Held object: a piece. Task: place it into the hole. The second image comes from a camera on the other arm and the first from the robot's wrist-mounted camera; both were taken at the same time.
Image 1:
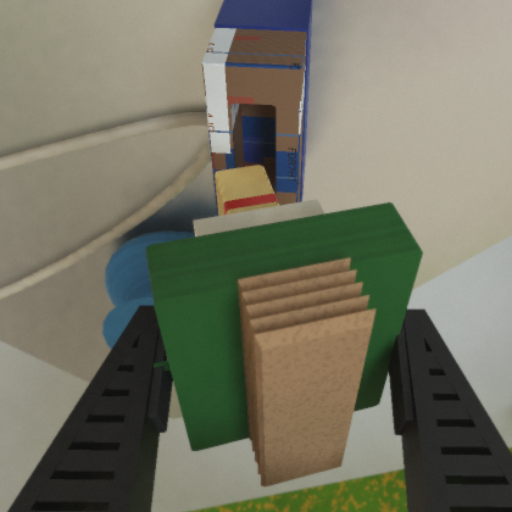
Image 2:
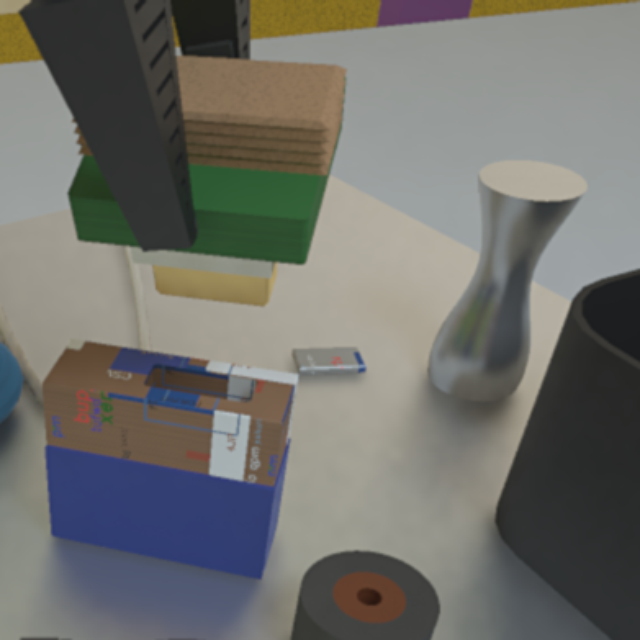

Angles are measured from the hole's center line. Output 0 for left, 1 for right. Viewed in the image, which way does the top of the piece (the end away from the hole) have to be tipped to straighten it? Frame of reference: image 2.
1
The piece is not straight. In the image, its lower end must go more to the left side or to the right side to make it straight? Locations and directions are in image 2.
left
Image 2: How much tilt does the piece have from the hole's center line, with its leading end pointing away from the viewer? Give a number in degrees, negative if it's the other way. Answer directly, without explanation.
19.2
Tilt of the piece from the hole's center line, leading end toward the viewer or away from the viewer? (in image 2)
away
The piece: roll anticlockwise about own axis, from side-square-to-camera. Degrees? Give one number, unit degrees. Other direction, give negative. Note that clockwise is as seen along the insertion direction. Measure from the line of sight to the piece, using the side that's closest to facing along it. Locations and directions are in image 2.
-15.6
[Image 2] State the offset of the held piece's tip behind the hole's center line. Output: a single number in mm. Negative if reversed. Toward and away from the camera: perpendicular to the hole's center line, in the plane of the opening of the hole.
-0.4
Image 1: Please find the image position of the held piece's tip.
(241, 215)
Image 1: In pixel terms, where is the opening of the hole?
(255, 154)
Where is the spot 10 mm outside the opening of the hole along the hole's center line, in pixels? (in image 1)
(250, 175)
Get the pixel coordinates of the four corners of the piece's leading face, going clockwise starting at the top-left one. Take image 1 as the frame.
(214, 171), (261, 164), (263, 252), (223, 259)
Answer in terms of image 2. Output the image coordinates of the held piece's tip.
(216, 285)
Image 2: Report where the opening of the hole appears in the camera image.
(200, 382)
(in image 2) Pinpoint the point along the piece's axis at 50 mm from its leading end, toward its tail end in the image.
(206, 108)
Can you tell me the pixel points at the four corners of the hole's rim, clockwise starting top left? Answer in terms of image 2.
(154, 363), (258, 380), (249, 403), (142, 385)
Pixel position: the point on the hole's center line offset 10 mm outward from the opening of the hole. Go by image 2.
(202, 351)
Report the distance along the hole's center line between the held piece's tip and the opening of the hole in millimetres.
29.3 mm
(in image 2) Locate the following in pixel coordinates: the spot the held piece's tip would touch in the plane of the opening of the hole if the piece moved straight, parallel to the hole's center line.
(208, 384)
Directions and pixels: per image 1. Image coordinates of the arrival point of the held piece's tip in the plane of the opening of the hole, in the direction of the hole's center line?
(254, 146)
